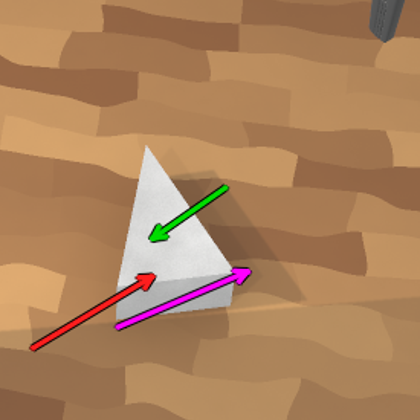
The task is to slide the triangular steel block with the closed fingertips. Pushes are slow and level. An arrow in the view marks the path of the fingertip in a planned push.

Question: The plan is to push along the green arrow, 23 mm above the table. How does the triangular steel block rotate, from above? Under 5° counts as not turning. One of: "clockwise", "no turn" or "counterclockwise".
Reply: counterclockwise
